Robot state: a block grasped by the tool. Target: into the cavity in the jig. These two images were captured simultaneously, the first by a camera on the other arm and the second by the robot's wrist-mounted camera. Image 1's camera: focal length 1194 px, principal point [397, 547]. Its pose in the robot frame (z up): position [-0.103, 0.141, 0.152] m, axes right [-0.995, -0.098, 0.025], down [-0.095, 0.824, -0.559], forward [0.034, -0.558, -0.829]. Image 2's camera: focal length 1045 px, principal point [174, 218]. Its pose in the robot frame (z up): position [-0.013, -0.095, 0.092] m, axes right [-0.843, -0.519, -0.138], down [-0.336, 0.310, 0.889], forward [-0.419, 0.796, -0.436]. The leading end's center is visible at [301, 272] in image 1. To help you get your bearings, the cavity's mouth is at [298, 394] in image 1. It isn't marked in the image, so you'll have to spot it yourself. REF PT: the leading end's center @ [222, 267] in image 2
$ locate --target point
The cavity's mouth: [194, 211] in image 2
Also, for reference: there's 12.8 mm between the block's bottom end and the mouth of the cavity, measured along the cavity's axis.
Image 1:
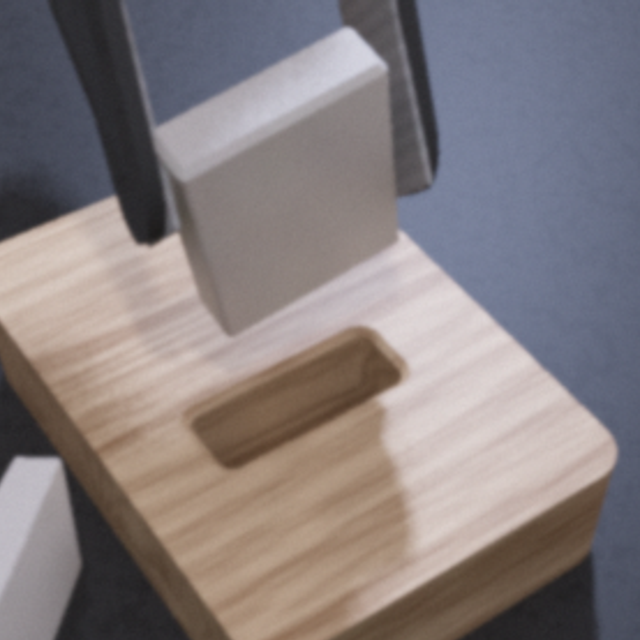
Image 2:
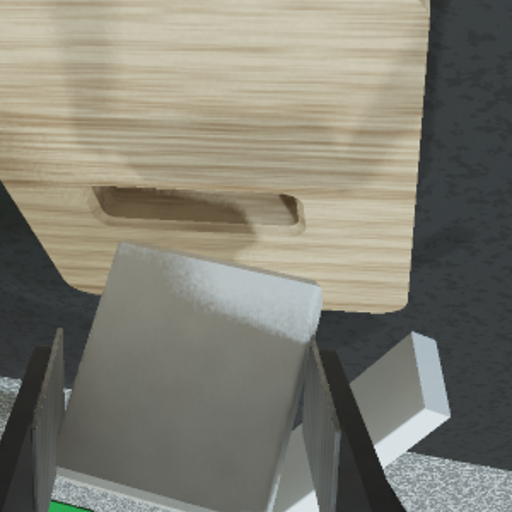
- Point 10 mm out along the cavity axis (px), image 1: [294, 345]
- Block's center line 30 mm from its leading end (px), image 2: [161, 484]
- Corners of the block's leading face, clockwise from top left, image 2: [127, 238], [315, 280], [317, 295], [136, 255]
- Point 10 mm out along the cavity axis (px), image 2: [185, 271]
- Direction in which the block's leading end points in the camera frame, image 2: [0.27, -0.91, 0.31]
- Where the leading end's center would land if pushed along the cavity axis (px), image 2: [232, 185]
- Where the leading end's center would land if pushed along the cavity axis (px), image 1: [304, 337]
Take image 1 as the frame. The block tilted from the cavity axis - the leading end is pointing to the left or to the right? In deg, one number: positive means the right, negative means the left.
+5
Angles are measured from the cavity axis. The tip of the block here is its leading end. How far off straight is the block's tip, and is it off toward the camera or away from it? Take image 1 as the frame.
9°, away from the camera
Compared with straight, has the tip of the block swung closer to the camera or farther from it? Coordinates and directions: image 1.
farther
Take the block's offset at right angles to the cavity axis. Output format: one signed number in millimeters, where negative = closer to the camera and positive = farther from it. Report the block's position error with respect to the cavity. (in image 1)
11
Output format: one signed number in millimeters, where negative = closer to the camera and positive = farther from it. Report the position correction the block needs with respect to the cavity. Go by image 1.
-11
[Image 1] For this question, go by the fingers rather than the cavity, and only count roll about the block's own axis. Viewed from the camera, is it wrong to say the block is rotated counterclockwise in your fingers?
No
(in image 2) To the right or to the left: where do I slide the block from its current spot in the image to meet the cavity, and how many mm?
To the left, 5 mm
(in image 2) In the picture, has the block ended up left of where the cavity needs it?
No
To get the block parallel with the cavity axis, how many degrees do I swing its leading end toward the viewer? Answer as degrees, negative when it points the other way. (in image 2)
-7
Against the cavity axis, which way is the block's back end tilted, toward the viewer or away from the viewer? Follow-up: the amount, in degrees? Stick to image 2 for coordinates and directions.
Away, 7°
